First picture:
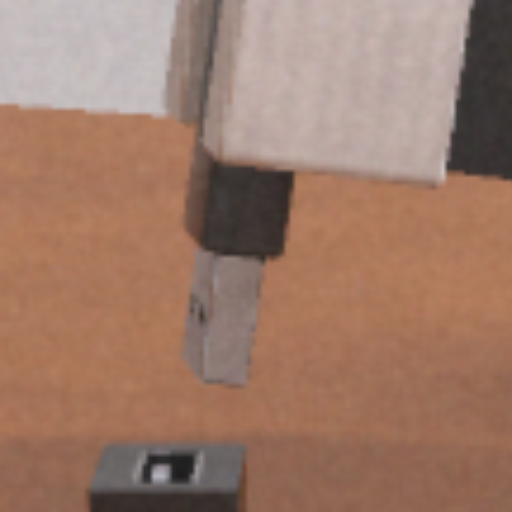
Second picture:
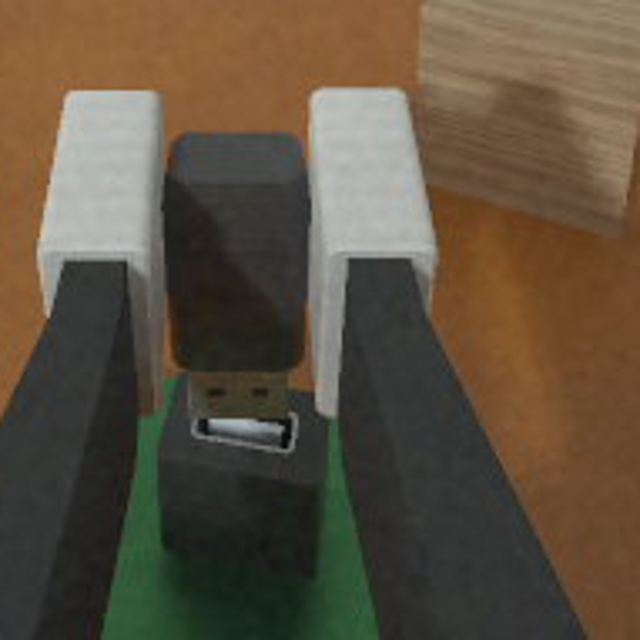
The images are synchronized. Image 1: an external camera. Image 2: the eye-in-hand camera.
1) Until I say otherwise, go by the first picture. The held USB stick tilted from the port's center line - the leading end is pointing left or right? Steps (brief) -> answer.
Leading end at (213, 373)
10 mm back along its center line: (228, 265)
If it were straight, that would be at (212, 265)
The difference has a component of 16.0 px right
At about 11.0 px/mm, that's 16.0 / 11.0 = 1.5 mm
Its upper end leans asin(1.5 / 10) = 9° that way, so its leading end points left
So: Left
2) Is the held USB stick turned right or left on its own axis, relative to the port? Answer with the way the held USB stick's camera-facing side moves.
Right
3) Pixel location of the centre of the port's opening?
(169, 467)
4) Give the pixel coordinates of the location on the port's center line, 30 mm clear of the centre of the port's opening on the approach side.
(166, 142)
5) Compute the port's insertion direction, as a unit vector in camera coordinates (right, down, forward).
[0.01, 0.98, 0.20]
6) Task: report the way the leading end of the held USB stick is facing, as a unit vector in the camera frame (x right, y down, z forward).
[-0.14, 0.97, 0.18]
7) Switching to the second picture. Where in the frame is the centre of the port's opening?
(244, 425)
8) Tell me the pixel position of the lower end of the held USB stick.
(238, 402)
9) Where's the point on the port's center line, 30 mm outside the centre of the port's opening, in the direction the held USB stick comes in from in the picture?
(243, 244)
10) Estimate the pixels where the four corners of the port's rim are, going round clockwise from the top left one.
(202, 401), (294, 417), (289, 450), (194, 433)
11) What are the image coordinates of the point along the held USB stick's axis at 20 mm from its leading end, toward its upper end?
(237, 298)
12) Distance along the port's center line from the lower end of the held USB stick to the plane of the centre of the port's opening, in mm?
8.8 mm
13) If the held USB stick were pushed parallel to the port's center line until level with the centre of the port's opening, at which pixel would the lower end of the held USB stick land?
(238, 453)
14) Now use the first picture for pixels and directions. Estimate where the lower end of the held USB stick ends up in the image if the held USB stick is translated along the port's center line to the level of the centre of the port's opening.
(213, 467)
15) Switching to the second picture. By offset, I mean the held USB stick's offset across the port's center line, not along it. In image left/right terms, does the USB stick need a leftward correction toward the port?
No
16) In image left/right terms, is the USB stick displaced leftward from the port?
Yes
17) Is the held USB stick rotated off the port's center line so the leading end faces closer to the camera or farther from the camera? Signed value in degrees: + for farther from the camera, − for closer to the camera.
8
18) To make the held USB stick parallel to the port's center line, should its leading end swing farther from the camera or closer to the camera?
Closer
